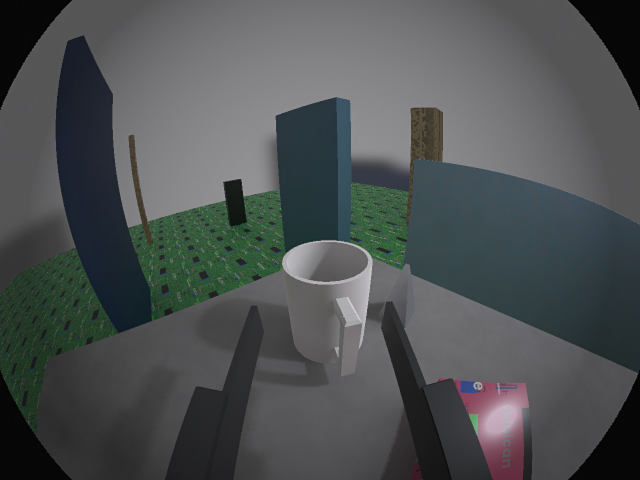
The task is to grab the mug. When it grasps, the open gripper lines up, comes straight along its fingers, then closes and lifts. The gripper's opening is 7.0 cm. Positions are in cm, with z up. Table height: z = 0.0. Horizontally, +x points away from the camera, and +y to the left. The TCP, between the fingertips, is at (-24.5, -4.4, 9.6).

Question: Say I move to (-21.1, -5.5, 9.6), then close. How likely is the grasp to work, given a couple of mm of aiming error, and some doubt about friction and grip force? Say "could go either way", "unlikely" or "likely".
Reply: unlikely

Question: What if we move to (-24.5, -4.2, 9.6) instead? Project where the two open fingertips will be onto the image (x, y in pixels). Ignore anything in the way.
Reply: (258, 318) and (380, 314)

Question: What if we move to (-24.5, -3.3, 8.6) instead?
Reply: (247, 329) and (362, 328)

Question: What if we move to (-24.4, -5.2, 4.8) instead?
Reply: (286, 364) and (384, 359)

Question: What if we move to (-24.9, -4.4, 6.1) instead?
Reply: (270, 359) and (376, 355)
